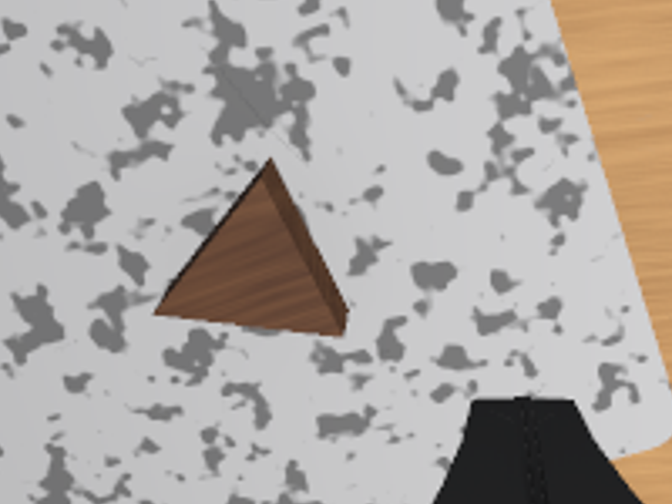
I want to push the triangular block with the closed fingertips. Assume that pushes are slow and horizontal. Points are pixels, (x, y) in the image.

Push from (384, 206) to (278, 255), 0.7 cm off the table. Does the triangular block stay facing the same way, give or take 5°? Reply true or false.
true
